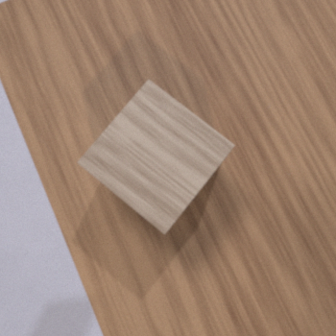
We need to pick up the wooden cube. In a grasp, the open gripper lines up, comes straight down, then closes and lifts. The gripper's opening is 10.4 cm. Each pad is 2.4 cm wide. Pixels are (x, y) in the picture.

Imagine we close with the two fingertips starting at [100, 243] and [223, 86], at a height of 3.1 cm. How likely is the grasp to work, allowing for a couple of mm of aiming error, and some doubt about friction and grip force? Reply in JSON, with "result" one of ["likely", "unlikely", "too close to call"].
{"result": "likely"}
